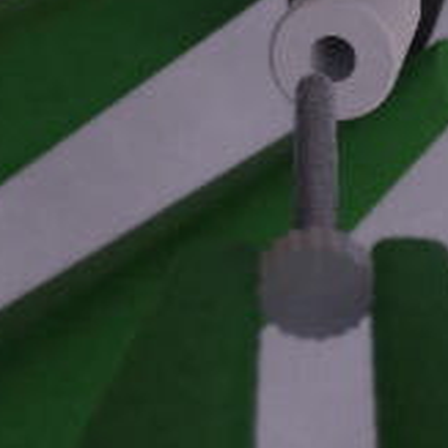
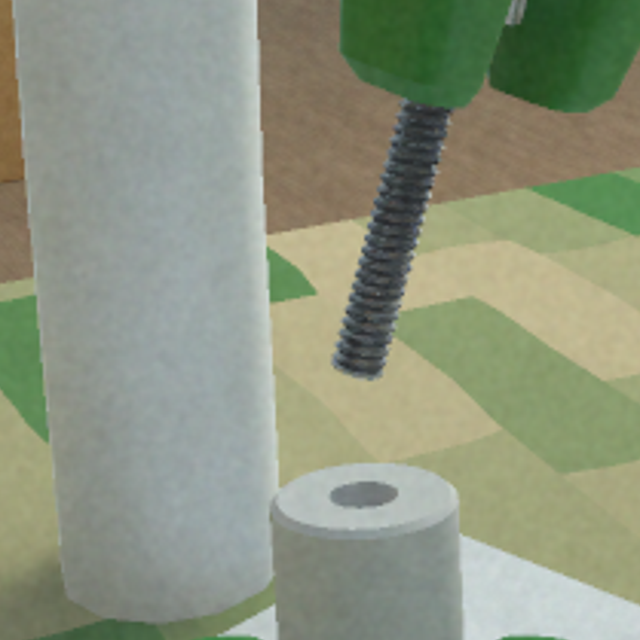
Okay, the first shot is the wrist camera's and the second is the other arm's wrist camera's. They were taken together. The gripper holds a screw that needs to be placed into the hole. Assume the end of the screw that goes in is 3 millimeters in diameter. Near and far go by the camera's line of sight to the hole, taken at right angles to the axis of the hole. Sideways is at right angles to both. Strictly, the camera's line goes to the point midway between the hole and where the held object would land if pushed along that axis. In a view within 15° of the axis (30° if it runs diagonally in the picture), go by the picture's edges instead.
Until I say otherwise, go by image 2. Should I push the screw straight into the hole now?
Not yet. Swing the screw's tail end 17.1° to the left, pivoting on its leading end. Then guide it straight in.
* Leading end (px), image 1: x=315, y=89
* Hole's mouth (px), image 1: x=332, y=58
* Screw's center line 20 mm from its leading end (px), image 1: x=316, y=269
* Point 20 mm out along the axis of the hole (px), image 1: x=280, y=155
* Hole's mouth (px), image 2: x=363, y=494
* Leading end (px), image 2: x=356, y=370
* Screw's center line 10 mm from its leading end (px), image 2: x=403, y=195
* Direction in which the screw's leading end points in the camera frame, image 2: [-0.25, 0.95, 0.18]
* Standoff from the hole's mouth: 0.71 cm
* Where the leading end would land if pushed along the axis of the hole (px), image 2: x=363, y=494
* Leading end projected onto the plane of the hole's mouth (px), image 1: x=331, y=58
